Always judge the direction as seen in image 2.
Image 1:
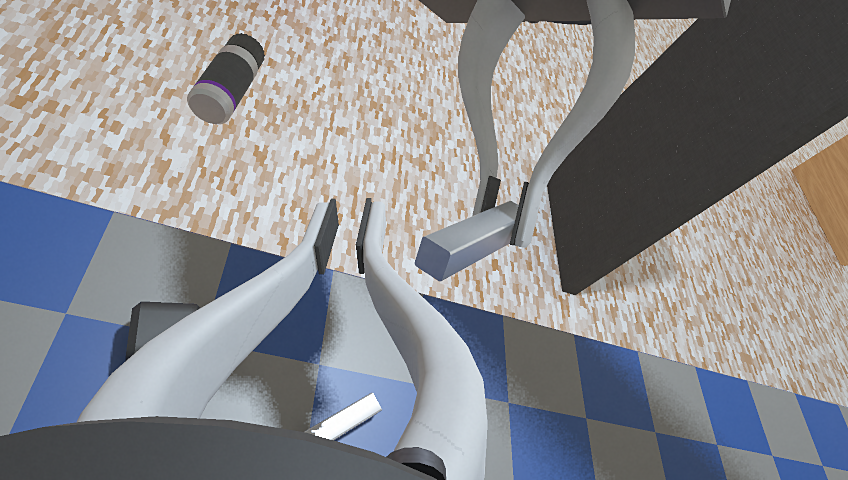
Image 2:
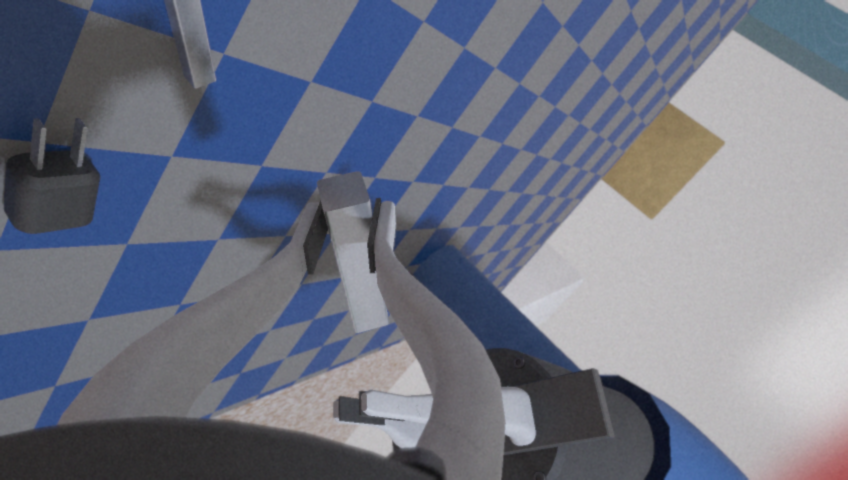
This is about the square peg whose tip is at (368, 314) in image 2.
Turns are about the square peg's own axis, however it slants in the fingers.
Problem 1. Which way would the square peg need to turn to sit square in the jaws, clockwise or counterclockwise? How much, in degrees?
clockwise, 17 degrees
